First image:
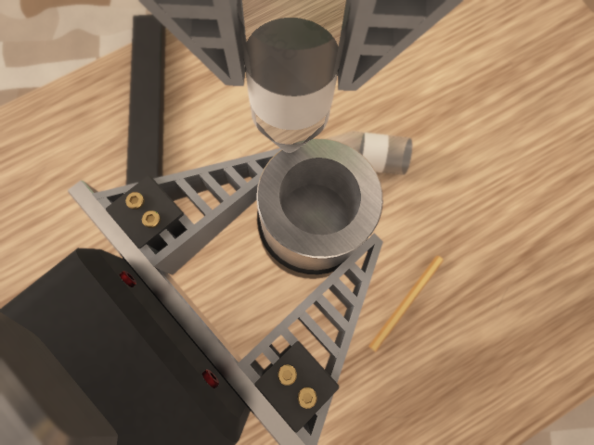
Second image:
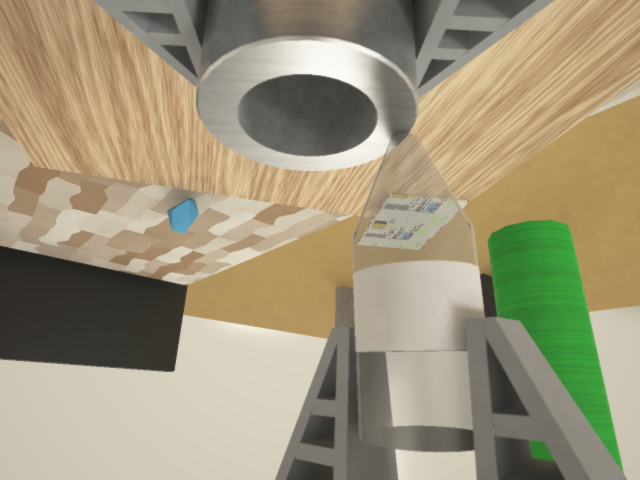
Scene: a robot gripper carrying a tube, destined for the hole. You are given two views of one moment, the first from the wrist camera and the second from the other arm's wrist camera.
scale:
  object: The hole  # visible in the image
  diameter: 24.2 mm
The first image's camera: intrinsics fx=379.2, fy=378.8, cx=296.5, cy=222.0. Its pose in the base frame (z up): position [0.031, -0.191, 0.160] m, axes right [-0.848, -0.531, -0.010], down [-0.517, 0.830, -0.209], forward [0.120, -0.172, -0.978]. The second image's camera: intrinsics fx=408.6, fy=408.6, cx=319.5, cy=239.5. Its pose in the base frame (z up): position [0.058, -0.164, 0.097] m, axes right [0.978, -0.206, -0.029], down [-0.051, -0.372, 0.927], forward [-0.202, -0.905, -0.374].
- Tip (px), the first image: (289, 145)
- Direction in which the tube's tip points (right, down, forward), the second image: [-0.01, -0.96, 0.27]
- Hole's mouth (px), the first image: (320, 195)
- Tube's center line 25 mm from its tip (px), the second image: (414, 273)
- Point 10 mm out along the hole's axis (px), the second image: (305, 173)
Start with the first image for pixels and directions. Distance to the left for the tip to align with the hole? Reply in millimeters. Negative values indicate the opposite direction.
-11
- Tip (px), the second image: (403, 140)
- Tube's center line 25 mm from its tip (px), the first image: (291, 93)
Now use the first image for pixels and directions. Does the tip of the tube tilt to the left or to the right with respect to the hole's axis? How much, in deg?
0°
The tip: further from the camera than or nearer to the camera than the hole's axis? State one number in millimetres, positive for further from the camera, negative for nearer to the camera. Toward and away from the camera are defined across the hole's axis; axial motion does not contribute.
15
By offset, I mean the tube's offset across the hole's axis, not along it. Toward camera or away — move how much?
15 mm toward the camera.
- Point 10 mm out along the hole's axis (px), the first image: (323, 182)
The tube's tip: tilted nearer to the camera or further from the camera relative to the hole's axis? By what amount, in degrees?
Nearer, 3°
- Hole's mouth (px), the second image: (307, 121)
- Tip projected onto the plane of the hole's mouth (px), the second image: (403, 139)
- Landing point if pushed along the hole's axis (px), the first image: (289, 145)
